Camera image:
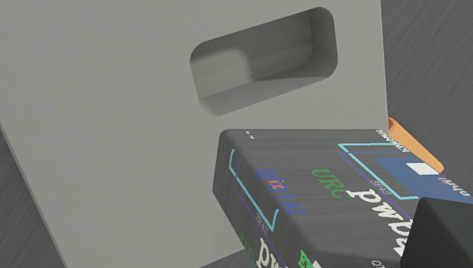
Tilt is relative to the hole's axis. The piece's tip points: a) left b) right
b
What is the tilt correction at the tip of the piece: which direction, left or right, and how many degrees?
Left, 3°
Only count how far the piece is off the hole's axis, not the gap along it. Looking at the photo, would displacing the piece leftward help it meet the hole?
No
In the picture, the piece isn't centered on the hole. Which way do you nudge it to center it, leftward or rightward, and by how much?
Rightward, 13.6 mm
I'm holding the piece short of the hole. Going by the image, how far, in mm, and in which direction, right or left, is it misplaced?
13.6 mm, left
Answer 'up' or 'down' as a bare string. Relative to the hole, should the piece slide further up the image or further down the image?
up
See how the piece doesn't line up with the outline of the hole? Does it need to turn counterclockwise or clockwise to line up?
counterclockwise
